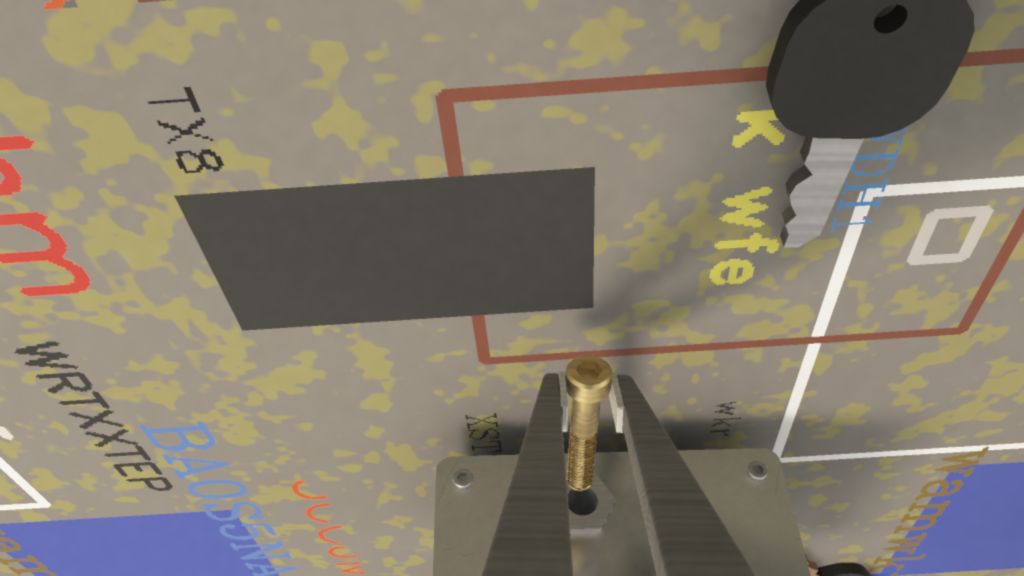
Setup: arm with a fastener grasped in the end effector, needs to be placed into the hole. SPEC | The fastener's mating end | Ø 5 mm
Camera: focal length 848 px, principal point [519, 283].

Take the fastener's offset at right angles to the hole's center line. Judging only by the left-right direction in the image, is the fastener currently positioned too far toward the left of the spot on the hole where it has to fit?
Yes
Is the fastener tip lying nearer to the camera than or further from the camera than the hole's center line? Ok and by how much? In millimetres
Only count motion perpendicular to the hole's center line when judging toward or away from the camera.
further, 0.2 mm
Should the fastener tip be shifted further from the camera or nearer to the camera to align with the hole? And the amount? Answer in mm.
nearer, 0.2 mm
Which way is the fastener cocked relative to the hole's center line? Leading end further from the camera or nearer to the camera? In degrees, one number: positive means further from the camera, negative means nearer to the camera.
-8
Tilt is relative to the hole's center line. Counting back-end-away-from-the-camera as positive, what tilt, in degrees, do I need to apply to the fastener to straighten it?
-8 degrees
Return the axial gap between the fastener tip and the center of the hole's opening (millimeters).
7.6 mm
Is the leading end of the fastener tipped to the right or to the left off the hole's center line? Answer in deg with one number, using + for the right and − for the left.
2
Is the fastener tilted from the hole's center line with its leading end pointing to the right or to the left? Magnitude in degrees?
right, 2°
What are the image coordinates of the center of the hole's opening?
[582, 500]
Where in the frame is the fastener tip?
[579, 480]
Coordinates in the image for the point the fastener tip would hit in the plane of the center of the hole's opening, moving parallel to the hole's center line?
[576, 499]
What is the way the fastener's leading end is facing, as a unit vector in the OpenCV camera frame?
[-0.01, 0.76, 0.66]
